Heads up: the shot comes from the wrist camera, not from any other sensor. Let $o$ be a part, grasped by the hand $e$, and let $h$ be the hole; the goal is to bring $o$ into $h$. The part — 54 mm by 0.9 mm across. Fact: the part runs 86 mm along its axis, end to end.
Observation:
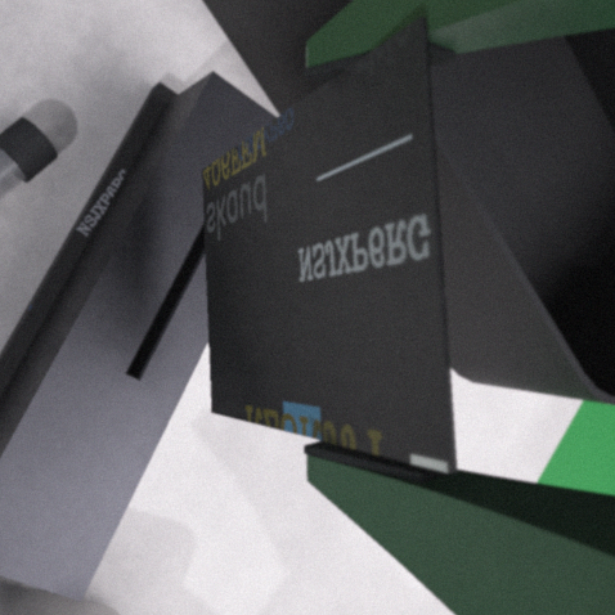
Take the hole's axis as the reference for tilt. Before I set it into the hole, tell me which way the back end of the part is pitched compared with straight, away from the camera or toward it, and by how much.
Toward the camera by 4°
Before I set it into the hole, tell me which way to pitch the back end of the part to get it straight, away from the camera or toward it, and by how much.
Away from the camera by 4°
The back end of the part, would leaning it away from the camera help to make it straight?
Yes
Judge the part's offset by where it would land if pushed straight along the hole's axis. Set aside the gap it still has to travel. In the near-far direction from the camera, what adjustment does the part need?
Move it farther from the camera.
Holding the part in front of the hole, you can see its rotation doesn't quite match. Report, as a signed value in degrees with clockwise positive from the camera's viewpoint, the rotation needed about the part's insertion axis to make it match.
+29 degrees
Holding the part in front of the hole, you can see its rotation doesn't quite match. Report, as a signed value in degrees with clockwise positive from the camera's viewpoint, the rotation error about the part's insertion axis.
-29 degrees
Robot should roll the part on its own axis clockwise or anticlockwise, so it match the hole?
clockwise
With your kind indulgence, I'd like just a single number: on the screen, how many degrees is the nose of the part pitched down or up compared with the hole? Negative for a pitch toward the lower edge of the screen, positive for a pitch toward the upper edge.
-4°
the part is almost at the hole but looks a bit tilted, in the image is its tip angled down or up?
its tip is angled down.
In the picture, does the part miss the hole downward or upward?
It misses downward in the picture.
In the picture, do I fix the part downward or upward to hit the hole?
Fix it upward in the picture.
